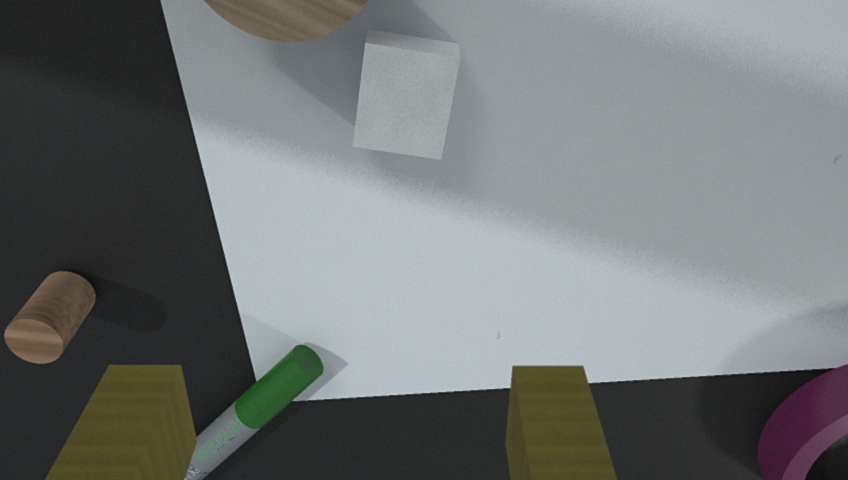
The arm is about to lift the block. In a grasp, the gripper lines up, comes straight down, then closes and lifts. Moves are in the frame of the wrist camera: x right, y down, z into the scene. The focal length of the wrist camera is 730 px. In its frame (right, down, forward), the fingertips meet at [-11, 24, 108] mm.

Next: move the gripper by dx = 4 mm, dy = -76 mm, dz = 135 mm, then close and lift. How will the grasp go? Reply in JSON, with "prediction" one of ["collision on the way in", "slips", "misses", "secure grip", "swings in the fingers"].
{"prediction": "secure grip"}
